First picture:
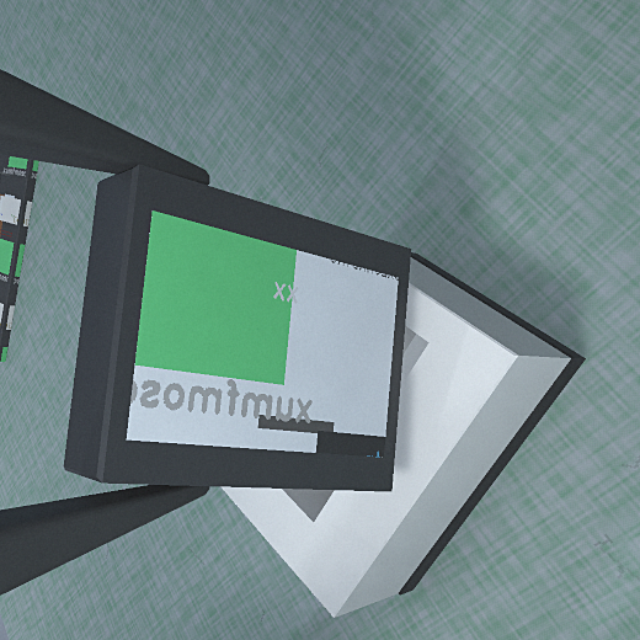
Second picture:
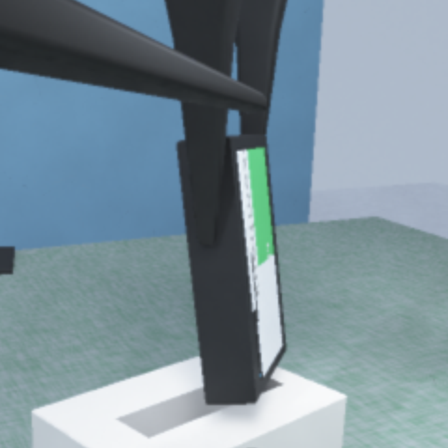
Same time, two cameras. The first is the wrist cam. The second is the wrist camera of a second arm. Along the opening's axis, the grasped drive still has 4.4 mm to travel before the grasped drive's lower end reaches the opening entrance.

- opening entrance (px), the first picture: (345, 418)
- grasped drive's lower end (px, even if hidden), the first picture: (378, 368)
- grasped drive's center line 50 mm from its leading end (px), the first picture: (228, 343)
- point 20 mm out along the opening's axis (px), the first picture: (301, 420)
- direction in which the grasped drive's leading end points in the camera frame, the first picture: [0.83, 0.14, 0.54]
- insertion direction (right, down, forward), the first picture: [0.74, 0.05, 0.67]
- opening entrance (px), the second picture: (204, 400)
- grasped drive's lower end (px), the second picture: (250, 376)
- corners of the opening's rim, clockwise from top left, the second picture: (114, 418), (250, 369), (285, 384), (148, 438)
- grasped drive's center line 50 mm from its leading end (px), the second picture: (235, 235)
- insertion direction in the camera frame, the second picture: [-0.04, 0.96, 0.29]
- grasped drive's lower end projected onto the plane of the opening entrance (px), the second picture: (249, 388)
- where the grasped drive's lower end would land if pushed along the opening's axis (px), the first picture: (387, 368)

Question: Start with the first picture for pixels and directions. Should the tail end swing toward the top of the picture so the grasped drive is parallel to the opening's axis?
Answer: no

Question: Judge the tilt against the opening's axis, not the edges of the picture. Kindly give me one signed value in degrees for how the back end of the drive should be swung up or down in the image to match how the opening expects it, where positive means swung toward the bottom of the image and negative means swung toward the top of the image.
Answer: +6°

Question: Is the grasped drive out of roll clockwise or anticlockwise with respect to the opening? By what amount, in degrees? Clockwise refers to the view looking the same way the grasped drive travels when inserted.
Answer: anticlockwise, 33°

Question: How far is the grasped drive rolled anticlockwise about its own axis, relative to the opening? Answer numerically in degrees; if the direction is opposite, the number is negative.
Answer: 33

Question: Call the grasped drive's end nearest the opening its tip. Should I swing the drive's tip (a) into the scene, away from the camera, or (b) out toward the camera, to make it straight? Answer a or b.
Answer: a

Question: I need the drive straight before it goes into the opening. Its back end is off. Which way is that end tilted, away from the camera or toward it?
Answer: Away from the camera.

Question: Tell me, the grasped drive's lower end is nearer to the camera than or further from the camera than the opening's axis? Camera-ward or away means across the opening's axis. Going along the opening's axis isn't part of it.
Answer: nearer

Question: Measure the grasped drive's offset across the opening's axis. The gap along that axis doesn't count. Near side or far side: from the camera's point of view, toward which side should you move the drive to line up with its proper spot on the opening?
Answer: Far side

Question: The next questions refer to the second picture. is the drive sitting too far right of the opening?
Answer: yes

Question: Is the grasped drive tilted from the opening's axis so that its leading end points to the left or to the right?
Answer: right

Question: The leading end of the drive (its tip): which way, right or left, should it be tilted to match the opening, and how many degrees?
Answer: Left, 8°
